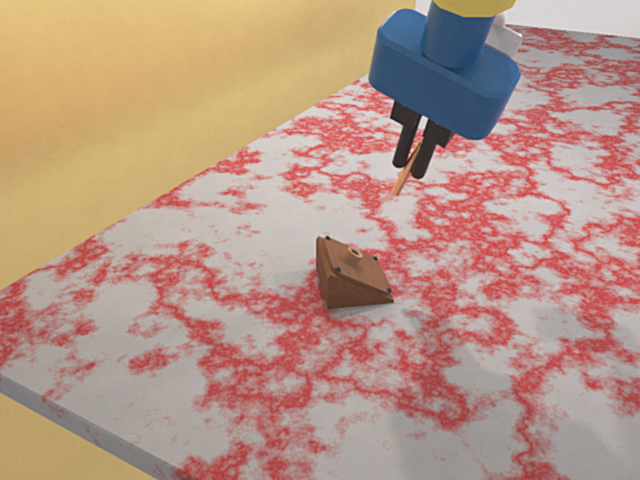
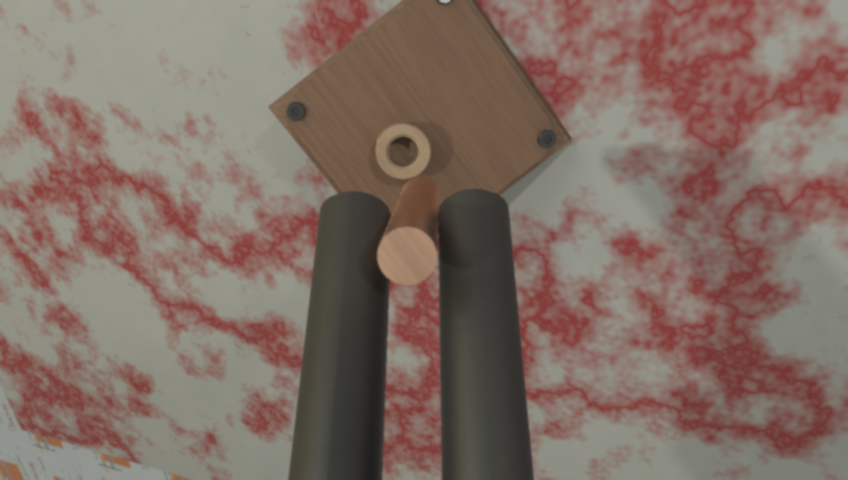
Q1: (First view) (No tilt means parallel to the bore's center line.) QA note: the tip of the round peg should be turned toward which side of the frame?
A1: Left
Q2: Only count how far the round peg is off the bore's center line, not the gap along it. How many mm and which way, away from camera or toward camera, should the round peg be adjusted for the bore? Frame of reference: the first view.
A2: 3 mm away from the camera.
